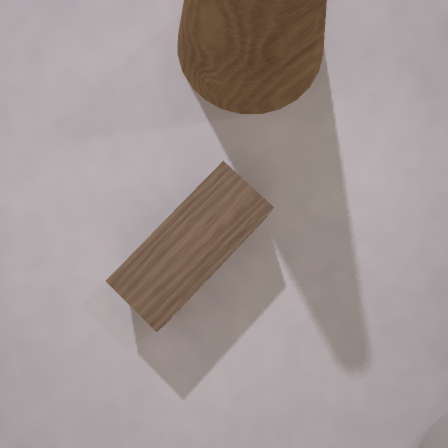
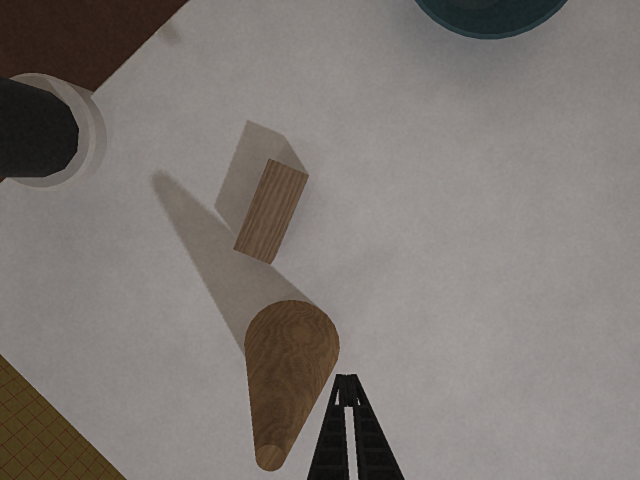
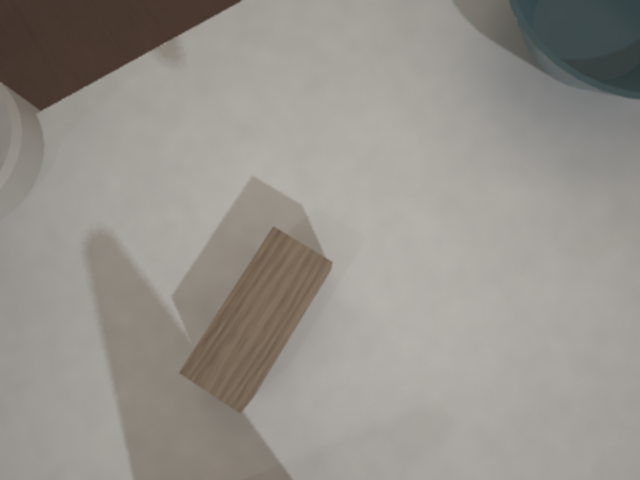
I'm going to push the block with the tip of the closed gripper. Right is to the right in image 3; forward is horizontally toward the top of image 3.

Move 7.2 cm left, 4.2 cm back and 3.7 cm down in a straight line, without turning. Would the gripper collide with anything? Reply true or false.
false
